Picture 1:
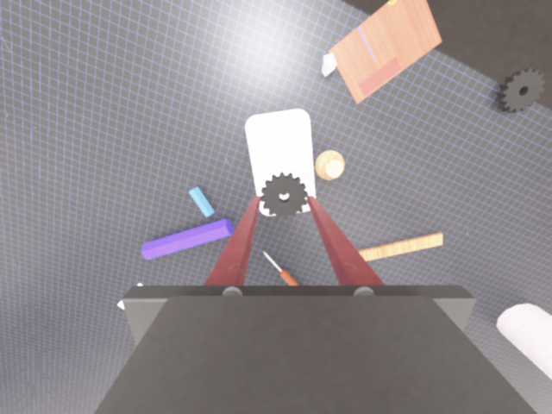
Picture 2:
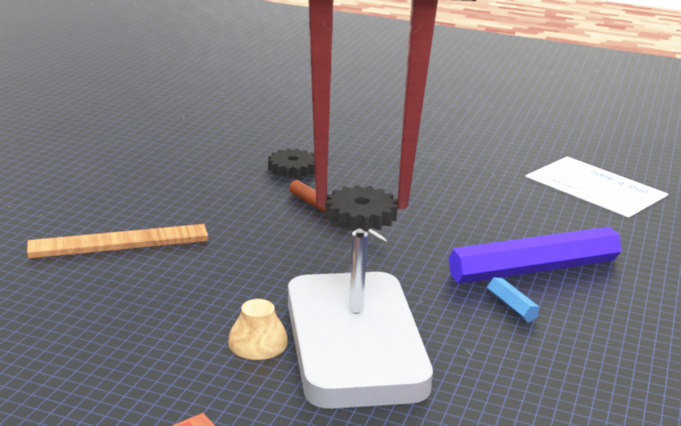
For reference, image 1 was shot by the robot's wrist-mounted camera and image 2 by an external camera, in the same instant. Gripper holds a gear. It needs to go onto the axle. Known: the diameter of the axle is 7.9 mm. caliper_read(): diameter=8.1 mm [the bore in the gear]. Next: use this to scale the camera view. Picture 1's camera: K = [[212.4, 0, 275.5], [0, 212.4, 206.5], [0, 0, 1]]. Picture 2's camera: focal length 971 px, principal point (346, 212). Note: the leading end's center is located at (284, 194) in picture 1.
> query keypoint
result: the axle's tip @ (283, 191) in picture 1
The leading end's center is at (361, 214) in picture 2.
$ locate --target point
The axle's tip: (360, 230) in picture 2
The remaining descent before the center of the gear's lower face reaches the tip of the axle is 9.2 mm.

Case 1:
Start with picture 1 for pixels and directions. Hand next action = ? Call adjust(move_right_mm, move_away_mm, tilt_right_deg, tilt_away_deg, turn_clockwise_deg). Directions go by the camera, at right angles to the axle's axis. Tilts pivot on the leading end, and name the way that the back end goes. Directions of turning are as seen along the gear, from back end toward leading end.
adjust(0.0, 0.0, 0, 0, 0)
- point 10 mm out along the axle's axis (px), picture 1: (284, 194)
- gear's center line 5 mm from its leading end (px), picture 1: (284, 196)
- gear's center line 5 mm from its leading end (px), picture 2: (361, 205)
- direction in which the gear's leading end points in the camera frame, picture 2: [-0.04, 0.89, 0.45]
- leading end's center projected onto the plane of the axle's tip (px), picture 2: (360, 230)
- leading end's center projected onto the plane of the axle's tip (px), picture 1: (283, 191)
